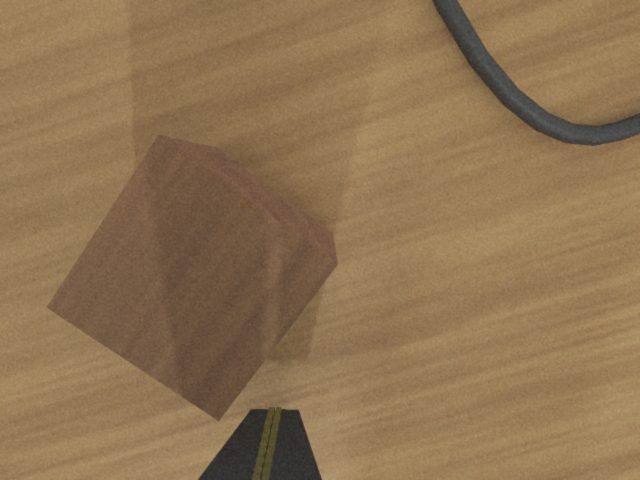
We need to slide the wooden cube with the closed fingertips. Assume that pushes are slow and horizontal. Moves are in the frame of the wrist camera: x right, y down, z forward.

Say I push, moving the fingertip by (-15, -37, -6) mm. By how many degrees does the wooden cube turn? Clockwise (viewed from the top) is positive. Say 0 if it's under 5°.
18

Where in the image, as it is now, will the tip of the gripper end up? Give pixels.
(211, 296)

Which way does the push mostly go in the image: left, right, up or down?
up

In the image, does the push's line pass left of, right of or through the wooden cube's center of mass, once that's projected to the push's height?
Left of it

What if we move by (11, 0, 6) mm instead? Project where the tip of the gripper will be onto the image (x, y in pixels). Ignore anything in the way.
(316, 426)

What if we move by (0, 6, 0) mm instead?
(275, 458)
